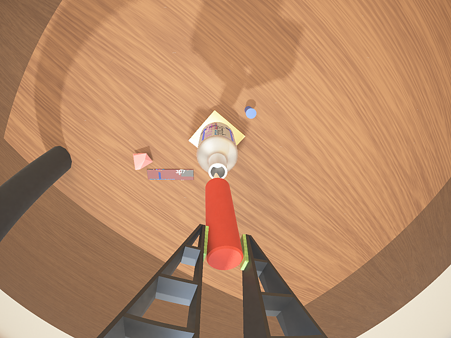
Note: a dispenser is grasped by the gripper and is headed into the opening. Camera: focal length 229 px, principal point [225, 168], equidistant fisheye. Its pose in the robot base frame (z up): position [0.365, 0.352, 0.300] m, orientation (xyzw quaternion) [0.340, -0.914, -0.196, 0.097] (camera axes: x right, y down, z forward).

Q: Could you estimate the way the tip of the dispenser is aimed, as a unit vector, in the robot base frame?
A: [0.03, 0.02, -1.00]
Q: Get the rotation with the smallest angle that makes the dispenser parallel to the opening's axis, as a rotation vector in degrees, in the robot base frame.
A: [-1, 2, 0]
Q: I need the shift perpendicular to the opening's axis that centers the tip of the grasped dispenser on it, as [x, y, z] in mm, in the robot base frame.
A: [-3.4, 1.4, 0.0]
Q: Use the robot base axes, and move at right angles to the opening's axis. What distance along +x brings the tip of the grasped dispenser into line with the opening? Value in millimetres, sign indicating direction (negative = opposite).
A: -3.4
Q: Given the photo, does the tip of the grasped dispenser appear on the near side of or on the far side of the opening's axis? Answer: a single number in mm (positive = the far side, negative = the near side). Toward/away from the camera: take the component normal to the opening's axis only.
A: -3.3
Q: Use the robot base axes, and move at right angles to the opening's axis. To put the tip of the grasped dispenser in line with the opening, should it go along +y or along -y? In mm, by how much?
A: 1.4 mm +y
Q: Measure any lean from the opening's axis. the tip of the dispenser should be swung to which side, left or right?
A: right
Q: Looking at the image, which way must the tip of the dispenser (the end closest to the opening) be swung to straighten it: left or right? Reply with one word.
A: right
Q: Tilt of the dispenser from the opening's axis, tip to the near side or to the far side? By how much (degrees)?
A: 0.5 deg to the near side
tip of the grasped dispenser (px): [216, 174]
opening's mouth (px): [217, 172]
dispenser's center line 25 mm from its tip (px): [217, 188]
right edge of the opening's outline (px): [225, 171]
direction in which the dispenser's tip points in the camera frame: [-0.08, -0.43, 0.90]
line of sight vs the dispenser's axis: 27.0 deg
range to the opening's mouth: 21.3 cm
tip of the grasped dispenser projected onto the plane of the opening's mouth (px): [216, 168]
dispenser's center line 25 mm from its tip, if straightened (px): [216, 188]
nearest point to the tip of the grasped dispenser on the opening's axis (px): [217, 177]
